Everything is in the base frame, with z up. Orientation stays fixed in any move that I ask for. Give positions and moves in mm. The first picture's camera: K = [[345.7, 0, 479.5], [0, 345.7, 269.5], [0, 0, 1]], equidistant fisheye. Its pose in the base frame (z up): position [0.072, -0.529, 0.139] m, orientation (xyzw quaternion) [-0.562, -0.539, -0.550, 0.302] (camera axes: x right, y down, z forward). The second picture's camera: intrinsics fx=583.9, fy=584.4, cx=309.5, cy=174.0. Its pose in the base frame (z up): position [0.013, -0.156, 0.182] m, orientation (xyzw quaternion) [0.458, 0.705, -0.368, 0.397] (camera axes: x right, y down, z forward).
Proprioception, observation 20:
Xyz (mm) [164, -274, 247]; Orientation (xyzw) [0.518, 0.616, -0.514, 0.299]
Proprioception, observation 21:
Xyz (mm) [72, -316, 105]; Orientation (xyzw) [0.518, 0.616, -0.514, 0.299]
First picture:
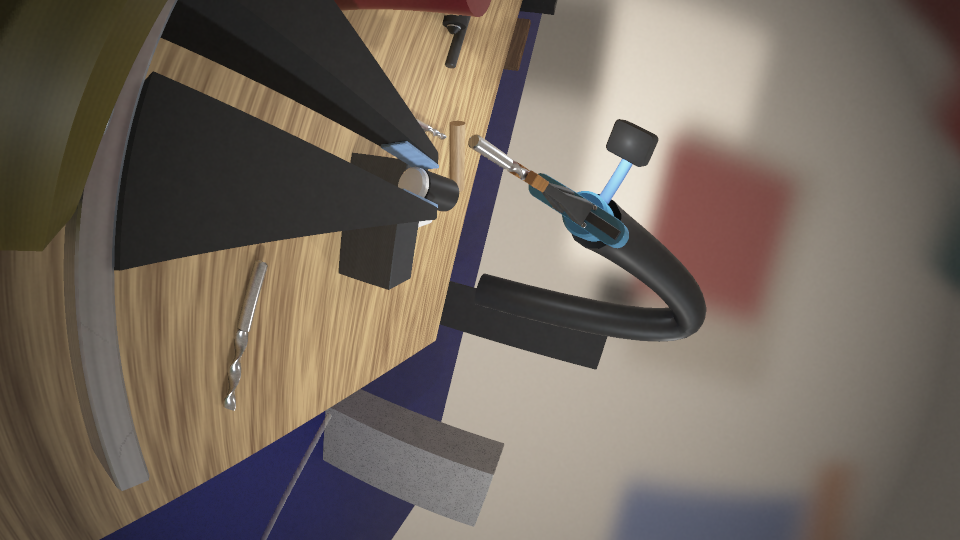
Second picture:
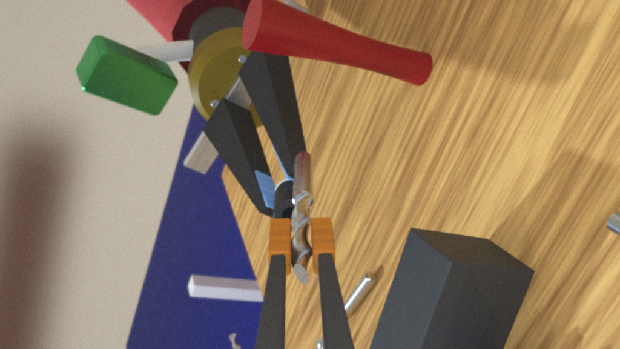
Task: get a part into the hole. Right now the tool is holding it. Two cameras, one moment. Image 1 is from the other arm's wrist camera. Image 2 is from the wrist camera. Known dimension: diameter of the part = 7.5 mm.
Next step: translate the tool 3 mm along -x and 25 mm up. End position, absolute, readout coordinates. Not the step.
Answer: [69, -316, 130]
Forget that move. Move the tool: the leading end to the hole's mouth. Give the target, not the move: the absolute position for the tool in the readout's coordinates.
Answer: [100, -325, 99]
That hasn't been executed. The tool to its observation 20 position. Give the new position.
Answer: [164, -274, 247]
